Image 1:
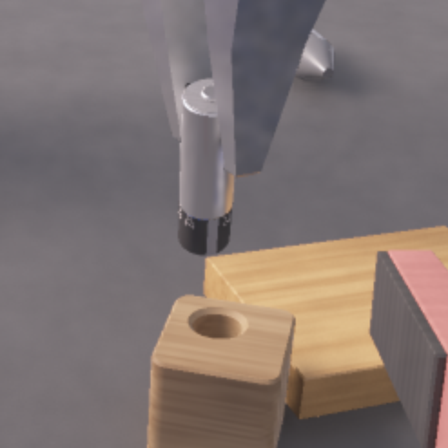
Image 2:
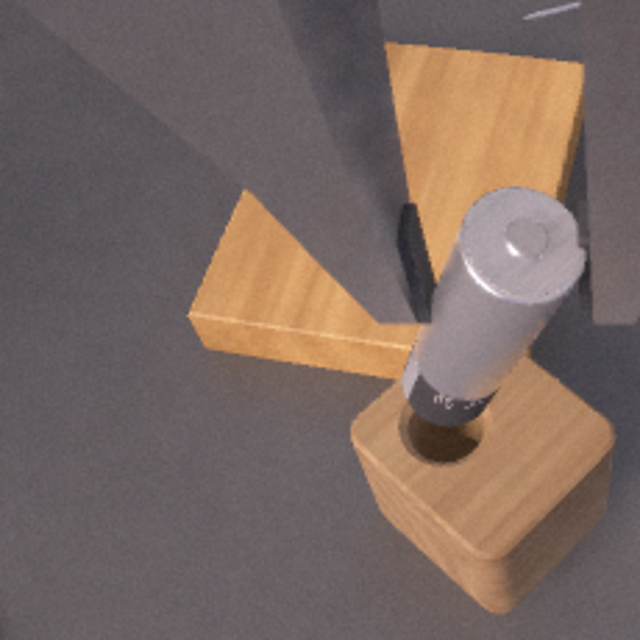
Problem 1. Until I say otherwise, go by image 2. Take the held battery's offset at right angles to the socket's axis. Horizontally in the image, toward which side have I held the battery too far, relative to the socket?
The right.
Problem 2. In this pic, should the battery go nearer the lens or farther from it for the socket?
Farther
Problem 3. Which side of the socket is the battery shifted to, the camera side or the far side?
The camera side, 10.5 mm.
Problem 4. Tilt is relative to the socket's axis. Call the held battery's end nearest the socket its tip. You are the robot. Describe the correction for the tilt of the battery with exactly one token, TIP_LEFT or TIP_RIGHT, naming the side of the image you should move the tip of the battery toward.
TIP_RIGHT
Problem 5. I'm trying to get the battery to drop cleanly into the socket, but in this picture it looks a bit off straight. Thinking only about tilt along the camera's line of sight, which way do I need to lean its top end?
Away from the camera
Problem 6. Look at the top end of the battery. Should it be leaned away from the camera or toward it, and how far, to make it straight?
Away from the camera, 14 degrees
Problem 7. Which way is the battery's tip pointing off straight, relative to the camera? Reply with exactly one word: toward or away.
away
